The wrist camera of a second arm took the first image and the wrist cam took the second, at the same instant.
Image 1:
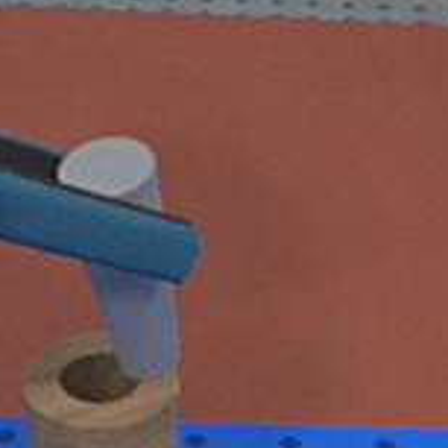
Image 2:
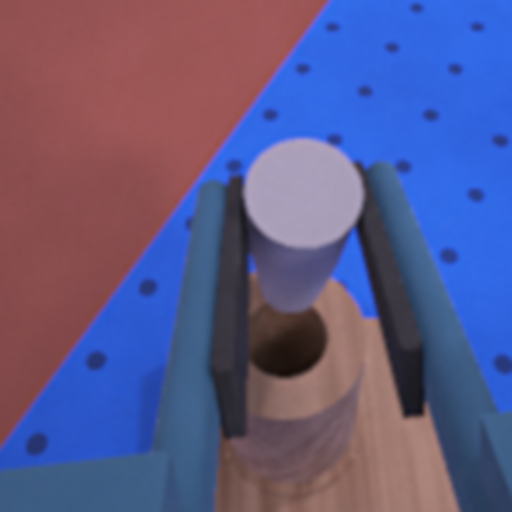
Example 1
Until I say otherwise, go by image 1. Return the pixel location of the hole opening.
[99, 377]
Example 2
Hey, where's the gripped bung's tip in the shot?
[149, 357]
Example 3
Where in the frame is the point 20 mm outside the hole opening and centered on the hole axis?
[95, 284]
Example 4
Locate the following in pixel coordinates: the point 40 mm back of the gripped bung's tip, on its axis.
[108, 177]
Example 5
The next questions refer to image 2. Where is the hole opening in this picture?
[285, 336]
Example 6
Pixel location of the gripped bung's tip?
[291, 282]
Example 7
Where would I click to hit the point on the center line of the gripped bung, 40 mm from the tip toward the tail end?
[303, 197]
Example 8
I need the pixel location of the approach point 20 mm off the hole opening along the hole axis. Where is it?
[281, 283]
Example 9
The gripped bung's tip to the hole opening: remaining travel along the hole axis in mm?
2 mm
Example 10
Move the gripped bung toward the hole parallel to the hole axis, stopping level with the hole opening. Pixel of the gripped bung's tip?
[291, 287]
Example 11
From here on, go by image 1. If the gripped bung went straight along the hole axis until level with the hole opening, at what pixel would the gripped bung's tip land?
[149, 367]
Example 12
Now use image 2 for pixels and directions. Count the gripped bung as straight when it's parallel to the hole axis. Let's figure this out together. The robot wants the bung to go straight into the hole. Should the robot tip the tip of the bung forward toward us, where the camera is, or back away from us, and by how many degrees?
Forward toward us, 11.7 degrees.
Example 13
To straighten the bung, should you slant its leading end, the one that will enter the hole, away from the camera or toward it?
toward
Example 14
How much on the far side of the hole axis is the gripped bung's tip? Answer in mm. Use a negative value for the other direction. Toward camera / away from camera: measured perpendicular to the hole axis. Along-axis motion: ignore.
9
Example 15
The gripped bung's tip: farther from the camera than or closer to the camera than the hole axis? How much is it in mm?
Farther, 9 mm
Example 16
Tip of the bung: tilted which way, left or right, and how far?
2.9° to the left
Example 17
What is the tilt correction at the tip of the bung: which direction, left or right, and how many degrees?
Right, 2.9°
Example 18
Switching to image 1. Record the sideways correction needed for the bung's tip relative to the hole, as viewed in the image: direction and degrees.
Left, 9.1°
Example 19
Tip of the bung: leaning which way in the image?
Right
